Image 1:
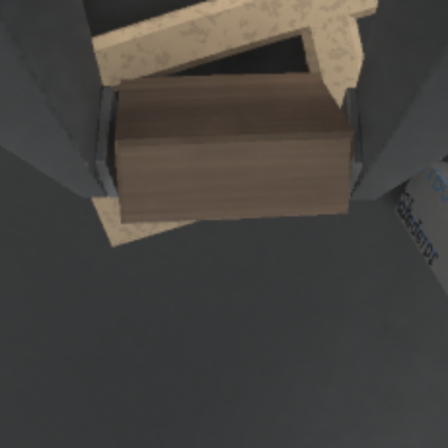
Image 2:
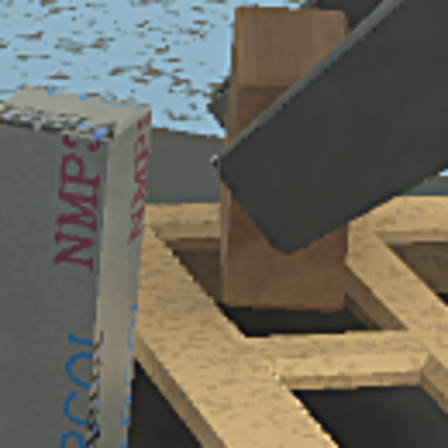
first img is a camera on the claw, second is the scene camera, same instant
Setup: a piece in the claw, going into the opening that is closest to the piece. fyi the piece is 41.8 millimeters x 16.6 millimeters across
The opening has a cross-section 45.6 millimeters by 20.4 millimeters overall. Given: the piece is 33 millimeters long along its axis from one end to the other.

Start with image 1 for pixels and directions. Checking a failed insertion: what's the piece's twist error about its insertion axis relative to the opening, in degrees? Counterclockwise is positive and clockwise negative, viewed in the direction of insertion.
-15.9°
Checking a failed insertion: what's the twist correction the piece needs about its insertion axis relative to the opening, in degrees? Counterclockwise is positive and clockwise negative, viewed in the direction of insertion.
15.9°
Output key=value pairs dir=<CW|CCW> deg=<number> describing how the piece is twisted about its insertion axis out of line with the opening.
dir=CW deg=15.9
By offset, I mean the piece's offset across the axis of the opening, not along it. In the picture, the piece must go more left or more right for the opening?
More left
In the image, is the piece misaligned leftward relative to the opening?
No
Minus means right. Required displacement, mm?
1 mm
